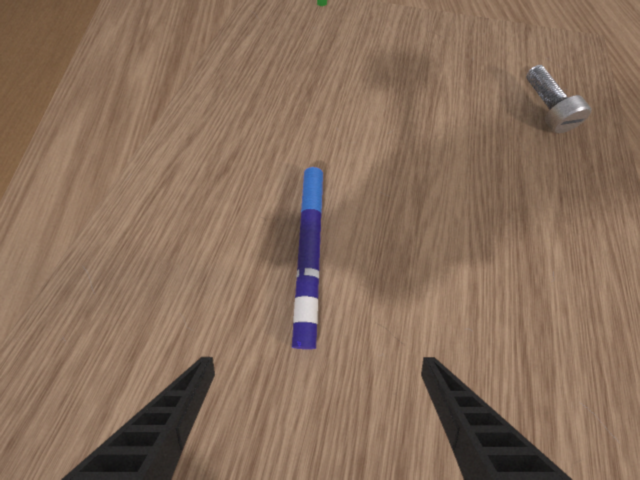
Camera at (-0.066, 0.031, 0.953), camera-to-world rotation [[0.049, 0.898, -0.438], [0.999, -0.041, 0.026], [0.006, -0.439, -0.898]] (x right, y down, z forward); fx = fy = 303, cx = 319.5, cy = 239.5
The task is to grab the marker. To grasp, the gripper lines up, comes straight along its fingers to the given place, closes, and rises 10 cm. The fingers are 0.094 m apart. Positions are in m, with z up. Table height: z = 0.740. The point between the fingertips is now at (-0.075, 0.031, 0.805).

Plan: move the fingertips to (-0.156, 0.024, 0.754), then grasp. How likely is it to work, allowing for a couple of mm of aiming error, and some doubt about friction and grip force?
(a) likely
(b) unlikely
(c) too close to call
a
